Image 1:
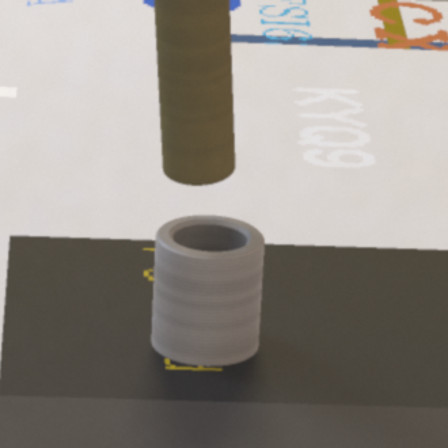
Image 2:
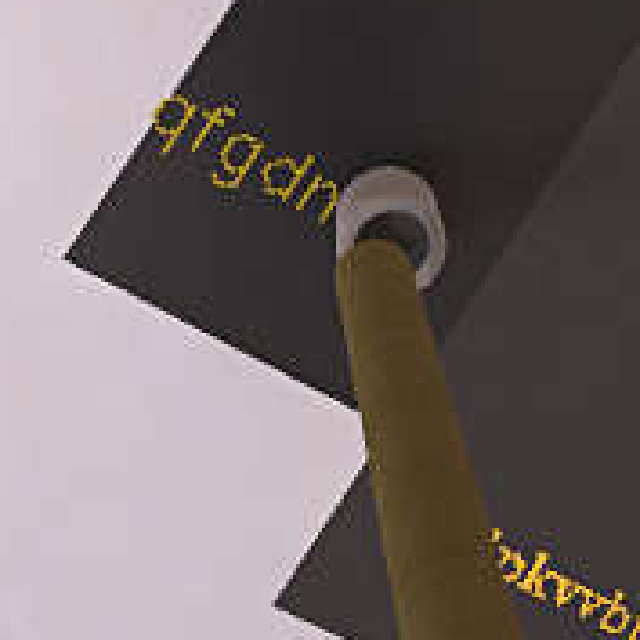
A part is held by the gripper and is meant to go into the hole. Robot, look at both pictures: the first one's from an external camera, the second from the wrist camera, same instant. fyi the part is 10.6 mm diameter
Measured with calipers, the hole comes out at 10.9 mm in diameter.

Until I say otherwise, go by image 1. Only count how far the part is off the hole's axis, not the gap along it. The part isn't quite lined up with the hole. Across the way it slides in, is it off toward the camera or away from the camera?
away

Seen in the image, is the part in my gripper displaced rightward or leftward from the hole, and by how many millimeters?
Leftward, 2 mm

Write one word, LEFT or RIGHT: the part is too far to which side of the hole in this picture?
LEFT

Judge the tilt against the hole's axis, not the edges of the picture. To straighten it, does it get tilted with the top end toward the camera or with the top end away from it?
Top away

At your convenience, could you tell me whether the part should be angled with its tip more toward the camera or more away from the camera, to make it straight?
Toward

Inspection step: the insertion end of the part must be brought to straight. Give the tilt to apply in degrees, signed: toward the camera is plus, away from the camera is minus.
9°

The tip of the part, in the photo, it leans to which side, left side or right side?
right

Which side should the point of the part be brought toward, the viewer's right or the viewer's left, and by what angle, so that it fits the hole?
The viewer's left, 4°

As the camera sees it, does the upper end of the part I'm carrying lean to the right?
No
